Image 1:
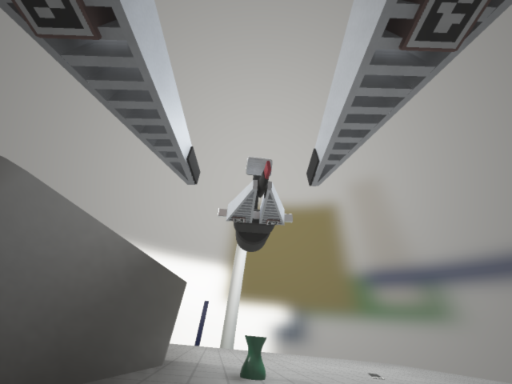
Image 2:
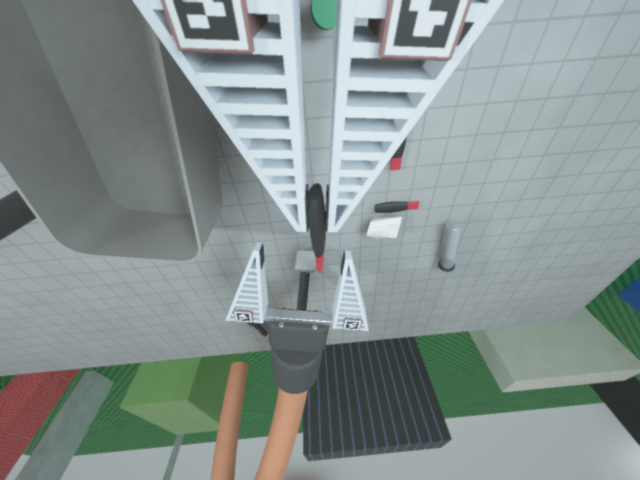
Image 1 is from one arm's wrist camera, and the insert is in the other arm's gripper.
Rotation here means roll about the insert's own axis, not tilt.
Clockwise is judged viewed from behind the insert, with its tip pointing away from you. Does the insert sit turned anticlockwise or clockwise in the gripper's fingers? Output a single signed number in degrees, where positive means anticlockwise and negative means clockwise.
-10
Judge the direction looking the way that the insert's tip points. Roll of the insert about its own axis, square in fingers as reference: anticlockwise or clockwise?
clockwise
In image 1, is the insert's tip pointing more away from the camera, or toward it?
toward
